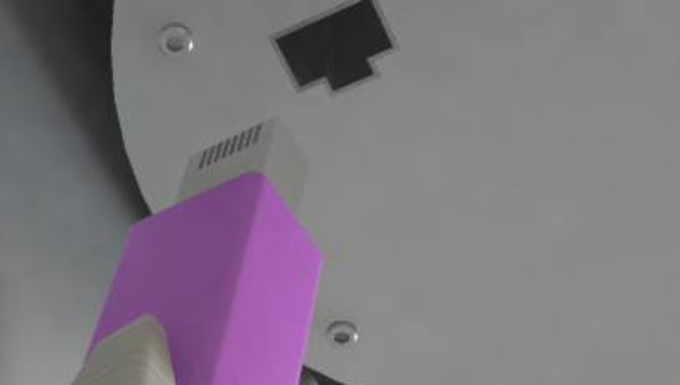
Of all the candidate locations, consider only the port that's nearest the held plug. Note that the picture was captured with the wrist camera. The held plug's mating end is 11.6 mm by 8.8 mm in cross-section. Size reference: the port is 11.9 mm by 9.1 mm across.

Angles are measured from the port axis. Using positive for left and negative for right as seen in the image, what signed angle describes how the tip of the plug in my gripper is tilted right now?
-6°
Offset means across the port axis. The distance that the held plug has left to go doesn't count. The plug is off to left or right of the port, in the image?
Left
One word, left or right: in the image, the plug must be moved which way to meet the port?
right
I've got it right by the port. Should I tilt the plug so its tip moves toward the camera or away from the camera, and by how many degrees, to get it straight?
Tip away from the camera, 4°
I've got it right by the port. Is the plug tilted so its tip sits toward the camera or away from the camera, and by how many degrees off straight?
Tip toward the camera, 4°
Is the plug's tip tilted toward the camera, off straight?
Yes.
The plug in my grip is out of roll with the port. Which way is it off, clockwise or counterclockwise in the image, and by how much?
Counterclockwise, by 6°.
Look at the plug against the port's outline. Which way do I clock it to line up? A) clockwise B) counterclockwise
A
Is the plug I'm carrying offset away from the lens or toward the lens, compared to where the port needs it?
It's offset away from the lens.
